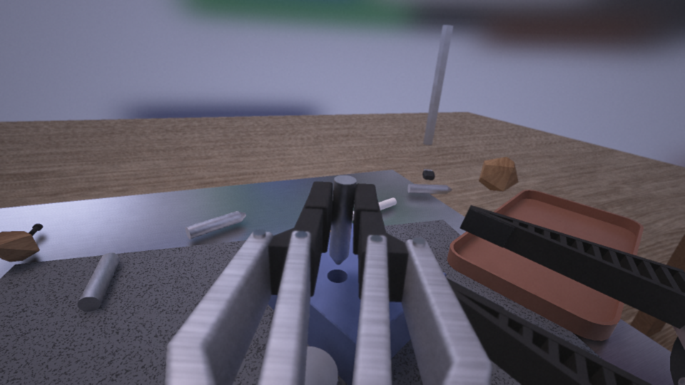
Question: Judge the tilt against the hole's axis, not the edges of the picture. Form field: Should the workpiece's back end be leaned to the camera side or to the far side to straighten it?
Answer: The back end should be leaned 2° to the far side.
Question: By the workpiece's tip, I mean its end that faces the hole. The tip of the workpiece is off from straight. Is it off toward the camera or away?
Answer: away
